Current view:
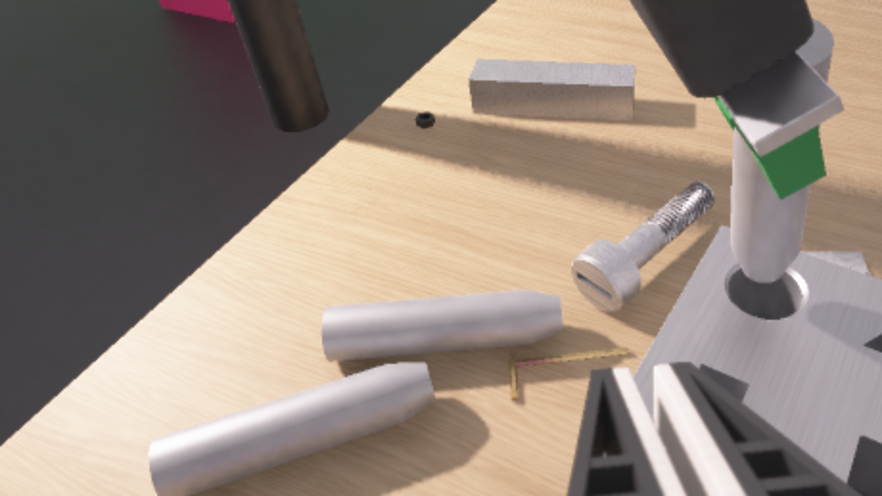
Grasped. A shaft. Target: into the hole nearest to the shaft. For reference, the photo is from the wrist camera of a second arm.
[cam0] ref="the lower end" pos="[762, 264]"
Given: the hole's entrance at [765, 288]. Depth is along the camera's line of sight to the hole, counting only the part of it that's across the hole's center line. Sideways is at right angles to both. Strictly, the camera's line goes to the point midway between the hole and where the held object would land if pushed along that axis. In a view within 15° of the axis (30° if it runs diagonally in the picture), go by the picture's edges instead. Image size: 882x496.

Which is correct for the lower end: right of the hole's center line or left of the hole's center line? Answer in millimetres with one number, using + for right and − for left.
-3.4
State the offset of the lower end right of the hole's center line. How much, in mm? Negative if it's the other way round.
-3.4
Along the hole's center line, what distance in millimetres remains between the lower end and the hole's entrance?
17.1 mm
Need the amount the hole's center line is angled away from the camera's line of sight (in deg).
43°
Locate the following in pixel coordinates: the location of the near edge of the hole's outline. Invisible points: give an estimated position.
[760, 315]
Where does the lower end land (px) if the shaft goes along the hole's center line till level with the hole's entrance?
[757, 290]
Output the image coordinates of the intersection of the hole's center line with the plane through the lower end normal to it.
[771, 262]
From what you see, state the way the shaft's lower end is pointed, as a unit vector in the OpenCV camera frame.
[0.15, 0.66, 0.74]
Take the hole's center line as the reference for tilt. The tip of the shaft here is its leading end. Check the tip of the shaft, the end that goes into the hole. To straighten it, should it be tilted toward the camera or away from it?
Toward the camera
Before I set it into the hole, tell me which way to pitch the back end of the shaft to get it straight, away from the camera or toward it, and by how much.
Away from the camera by 10°
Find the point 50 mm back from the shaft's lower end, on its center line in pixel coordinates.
[769, 192]
